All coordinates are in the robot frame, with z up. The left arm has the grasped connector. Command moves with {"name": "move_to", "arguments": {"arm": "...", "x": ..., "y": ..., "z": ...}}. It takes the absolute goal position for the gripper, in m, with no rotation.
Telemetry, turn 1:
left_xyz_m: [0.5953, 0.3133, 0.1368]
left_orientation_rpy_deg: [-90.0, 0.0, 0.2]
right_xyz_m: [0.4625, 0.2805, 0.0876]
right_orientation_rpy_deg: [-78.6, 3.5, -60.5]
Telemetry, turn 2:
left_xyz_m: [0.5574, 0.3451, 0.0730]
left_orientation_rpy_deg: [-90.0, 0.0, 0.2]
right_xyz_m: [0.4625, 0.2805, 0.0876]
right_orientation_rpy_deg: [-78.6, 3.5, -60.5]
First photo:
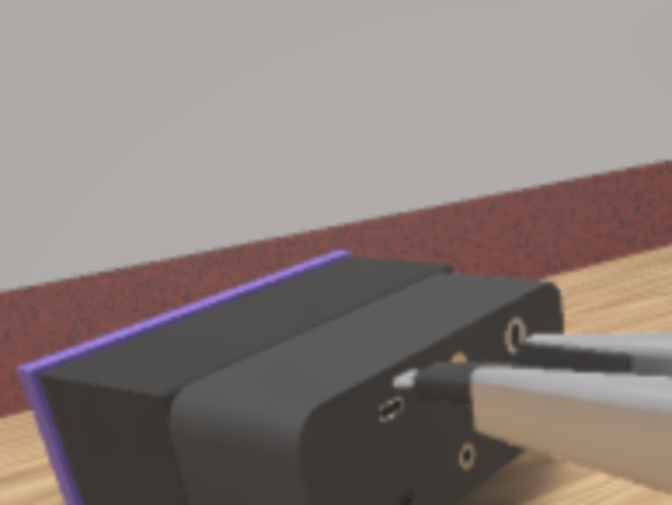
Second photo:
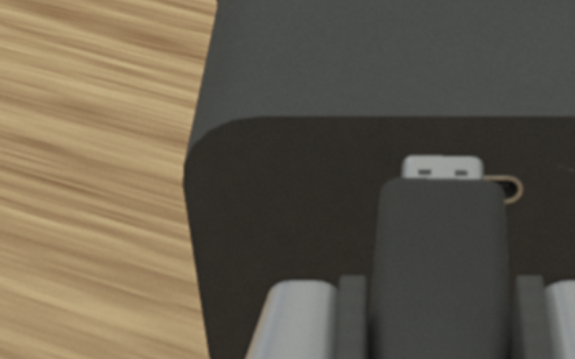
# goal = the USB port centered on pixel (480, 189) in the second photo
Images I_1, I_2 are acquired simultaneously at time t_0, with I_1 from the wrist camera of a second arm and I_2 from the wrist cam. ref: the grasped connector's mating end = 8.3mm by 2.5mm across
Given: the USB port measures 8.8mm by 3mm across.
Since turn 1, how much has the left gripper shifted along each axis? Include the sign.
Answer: [-0.0379, 0.0318, -0.0638]
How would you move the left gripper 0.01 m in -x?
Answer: {"name": "move_to", "arguments": {"arm": "left", "x": 0.5474, "y": 0.3451, "z": 0.0730}}
